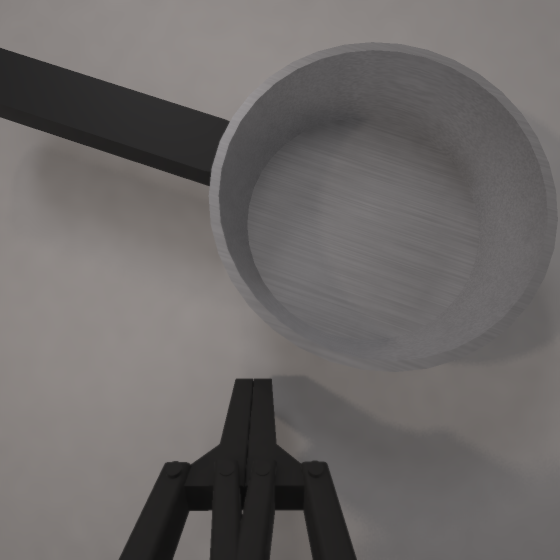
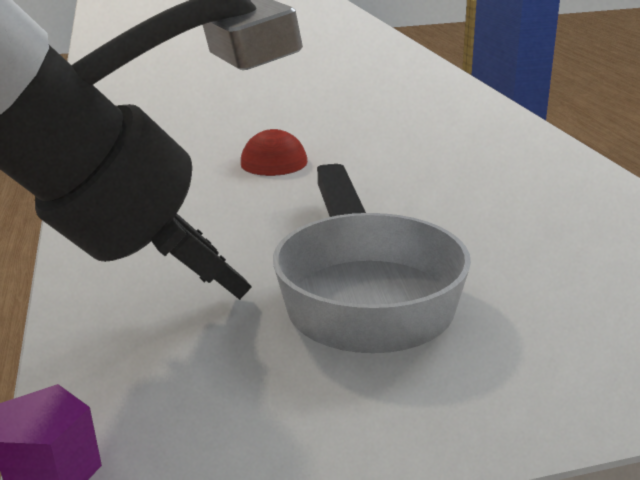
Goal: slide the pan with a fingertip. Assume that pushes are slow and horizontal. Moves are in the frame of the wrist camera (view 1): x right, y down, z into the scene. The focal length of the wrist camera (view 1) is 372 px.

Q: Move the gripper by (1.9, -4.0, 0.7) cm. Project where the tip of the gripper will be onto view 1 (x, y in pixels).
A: (302, 287)

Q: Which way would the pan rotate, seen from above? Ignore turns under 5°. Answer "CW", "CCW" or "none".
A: none

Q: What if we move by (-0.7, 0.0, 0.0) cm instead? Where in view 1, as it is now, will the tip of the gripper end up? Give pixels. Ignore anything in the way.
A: (237, 389)

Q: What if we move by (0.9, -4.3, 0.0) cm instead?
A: (276, 279)
